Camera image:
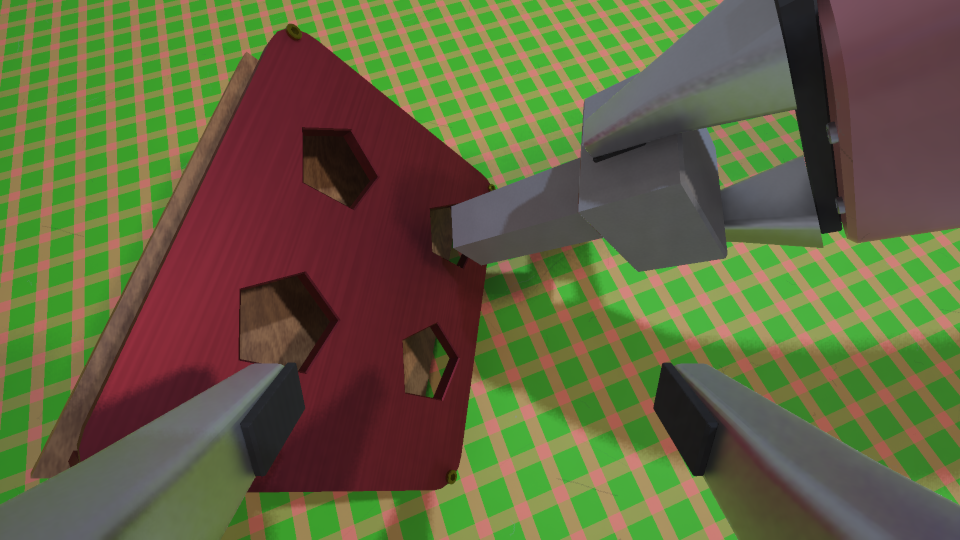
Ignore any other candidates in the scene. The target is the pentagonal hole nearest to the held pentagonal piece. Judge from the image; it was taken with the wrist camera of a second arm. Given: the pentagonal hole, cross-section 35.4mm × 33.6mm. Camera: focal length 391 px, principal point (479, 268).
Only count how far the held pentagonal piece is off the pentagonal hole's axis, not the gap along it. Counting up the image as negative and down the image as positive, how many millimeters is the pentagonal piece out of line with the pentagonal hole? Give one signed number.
+1.8 mm
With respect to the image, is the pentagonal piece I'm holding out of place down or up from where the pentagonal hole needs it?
down
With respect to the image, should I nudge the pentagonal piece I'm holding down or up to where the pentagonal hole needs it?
up
